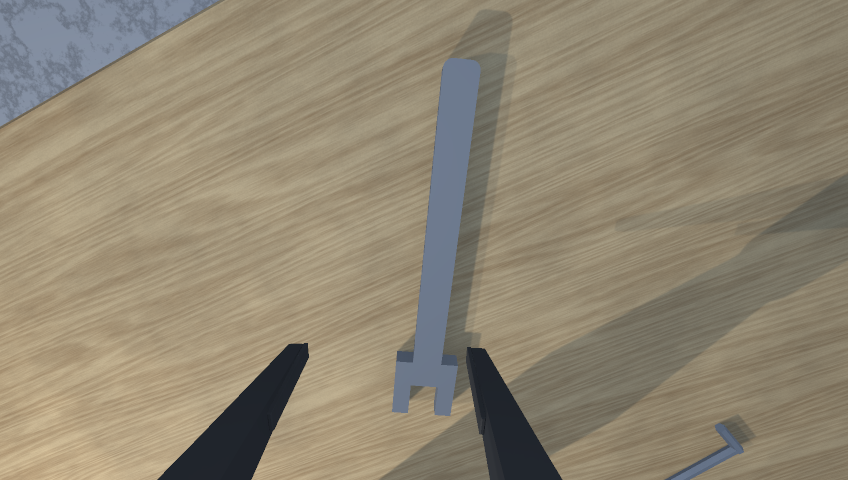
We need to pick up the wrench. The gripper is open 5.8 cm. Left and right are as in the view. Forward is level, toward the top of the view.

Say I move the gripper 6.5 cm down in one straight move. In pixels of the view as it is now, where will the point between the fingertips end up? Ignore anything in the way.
(398, 276)

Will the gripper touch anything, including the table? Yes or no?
No

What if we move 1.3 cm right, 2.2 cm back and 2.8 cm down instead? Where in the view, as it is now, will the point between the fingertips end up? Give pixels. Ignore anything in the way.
(423, 353)

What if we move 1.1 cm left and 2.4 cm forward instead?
(353, 293)

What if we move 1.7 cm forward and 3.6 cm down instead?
(393, 269)

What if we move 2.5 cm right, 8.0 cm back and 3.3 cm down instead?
(446, 436)

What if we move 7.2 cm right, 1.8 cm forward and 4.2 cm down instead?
(548, 260)

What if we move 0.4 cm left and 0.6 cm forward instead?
(375, 337)

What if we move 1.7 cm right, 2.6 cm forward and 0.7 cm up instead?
(436, 297)

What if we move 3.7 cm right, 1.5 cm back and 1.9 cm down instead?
(477, 351)
